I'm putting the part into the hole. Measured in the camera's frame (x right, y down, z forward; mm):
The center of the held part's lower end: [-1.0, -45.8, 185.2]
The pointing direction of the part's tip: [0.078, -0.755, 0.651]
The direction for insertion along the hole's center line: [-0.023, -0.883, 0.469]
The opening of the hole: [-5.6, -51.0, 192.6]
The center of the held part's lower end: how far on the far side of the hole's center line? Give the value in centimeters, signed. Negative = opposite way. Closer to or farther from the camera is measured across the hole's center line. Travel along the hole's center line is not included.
-0.41
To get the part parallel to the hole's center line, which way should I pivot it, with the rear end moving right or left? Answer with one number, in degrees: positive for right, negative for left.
6
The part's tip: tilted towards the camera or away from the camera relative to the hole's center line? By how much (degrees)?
away, 13°
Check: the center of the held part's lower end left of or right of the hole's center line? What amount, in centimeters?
right, 0.43 cm
